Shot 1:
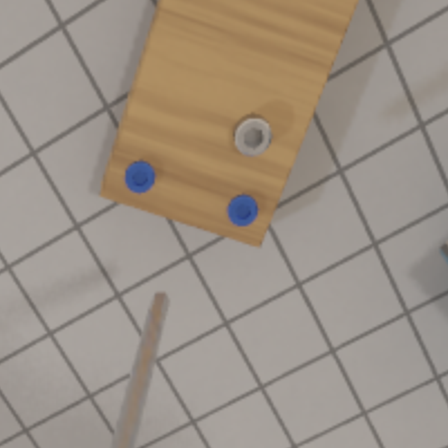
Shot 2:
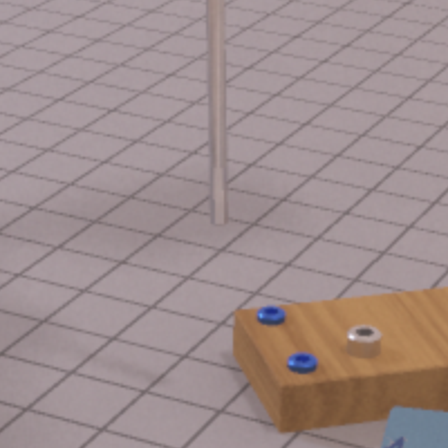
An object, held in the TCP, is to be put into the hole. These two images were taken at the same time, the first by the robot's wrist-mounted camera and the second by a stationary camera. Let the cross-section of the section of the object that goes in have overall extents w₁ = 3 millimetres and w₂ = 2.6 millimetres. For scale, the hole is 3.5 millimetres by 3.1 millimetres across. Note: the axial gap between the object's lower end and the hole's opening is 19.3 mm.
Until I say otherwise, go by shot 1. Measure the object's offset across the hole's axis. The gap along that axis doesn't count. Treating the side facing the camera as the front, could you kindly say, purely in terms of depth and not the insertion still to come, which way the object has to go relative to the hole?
Toward the front
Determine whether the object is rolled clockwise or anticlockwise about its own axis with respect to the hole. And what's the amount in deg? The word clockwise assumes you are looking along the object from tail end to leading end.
Unclear from this view: probably between 12° anticlockwise and 40° anticlockwise. A closer look or another angle would help.
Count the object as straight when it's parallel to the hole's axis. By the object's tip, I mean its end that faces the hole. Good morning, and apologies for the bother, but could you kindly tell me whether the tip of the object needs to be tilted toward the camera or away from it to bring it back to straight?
Toward
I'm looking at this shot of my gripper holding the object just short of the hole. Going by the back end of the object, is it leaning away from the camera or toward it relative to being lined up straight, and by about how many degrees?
Toward the camera, 3°
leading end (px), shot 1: [160, 299]
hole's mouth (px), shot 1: [253, 137]
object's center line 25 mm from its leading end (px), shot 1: [146, 354]
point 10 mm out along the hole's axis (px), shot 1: [258, 152]
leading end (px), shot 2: [219, 224]
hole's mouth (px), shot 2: [364, 332]
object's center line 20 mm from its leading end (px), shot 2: [217, 105]
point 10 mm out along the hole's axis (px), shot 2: [367, 279]
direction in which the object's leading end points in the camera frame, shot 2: [-0.01, 0.89, 0.46]
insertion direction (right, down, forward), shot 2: [-0.04, 0.83, 0.55]
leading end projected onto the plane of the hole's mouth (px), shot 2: [218, 326]
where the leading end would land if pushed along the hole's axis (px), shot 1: [158, 261]
